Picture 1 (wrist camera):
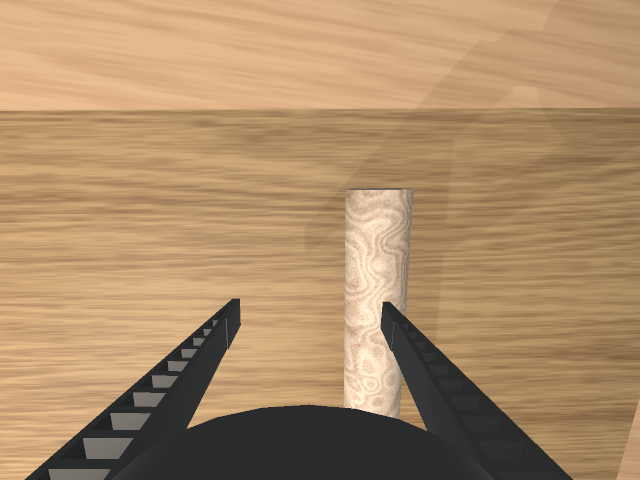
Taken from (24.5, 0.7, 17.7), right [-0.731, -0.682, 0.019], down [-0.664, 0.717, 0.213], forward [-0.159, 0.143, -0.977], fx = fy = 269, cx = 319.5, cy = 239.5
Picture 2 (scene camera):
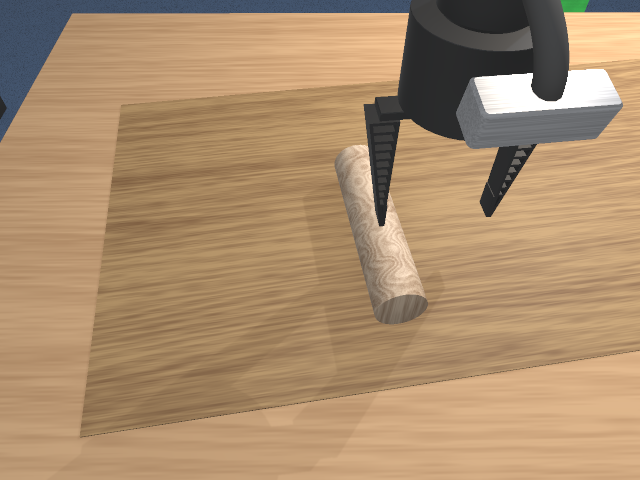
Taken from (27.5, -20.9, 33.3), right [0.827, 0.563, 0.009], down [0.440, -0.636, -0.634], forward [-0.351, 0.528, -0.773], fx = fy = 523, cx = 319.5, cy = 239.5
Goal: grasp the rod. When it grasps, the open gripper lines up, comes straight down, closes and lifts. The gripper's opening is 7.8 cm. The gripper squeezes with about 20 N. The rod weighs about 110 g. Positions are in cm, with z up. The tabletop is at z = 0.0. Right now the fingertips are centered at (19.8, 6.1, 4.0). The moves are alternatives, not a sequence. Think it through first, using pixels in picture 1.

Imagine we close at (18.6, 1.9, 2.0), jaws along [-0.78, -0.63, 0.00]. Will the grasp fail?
Open fingertips: (308, 257) and (435, 266)
Their height above the table: 2.0 cm
Way in: clear.
The fingers overlap it by 1.8 cm from their tips.
Width at the pads: 3.9 cm
Once gripped, the pads press on it about 10° from head-on.
Weight: about 110 g
Center of mass: (374, 312), 3.4 cm horizontally from the middle of where it's gripped
The pads can hold that.
Answer: No.

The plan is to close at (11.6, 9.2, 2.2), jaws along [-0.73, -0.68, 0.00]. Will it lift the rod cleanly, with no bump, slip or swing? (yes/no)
Open fingertips: (312, 405) and (425, 404)
Their height above the table: 2.2 cm
Way in: clear.
The fingers overlap it by 1.7 cm from their tips.
Width at the pads: 3.7 cm
Once gripped, the pads press on it about 5° from head-on.
Weight: about 110 g
Center of mass: (374, 312), 6.8 cm horizontally from the middle of where it's gripped
The pads can hold that.
Answer: yes

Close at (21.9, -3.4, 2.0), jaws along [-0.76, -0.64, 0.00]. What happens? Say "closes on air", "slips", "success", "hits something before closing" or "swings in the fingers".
Open fingertips: (329, 153) and (467, 161)
Their height above the table: 2.0 cm
Way in: clear.
Between the pads: nothing. They close 0.9 cm to the side of it.
Answer: closes on air
